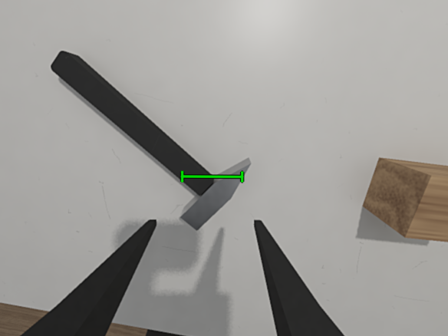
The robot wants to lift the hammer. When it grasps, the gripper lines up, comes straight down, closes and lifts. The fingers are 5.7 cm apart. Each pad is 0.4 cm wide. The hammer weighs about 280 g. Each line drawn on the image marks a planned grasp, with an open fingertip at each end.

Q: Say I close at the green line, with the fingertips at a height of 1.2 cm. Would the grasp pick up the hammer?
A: No.
